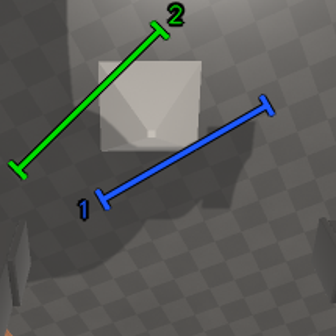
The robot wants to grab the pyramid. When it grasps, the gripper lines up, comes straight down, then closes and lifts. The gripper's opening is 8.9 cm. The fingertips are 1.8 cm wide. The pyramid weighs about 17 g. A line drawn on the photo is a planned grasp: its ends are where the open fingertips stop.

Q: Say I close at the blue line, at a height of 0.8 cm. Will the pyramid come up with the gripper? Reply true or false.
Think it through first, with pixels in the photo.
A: Open fingertips: (102, 199) and (267, 105)
Way in: clear.
The fingers overlap it by 0.5 cm from their tips.
They meet a corner or a slope.
That's too steep for friction to hold.
Answer: false
